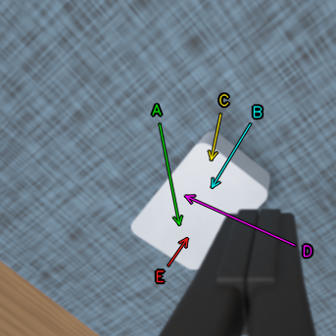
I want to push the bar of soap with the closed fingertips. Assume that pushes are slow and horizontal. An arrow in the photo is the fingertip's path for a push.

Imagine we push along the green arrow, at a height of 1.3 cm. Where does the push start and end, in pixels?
From [159, 124] to [179, 224]

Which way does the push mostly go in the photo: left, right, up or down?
down

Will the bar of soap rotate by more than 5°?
Yes
